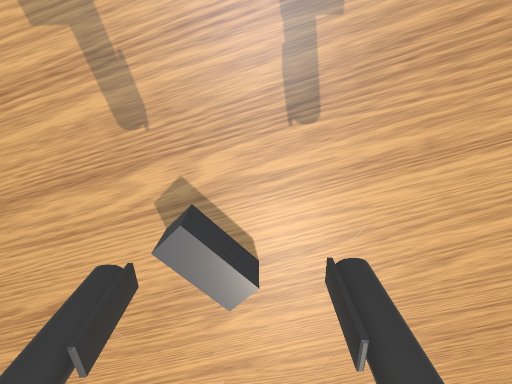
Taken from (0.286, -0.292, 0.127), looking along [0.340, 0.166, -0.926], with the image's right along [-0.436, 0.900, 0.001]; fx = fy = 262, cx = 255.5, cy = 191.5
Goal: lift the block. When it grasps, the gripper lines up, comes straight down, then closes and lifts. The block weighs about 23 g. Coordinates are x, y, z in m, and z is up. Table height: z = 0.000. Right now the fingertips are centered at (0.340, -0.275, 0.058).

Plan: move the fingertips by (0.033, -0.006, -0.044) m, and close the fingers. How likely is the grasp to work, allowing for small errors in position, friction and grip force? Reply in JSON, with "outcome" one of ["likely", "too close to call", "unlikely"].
{"outcome": "likely"}

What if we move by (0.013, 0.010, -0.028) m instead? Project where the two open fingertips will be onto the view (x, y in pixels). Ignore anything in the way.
(176, 261) and (314, 257)
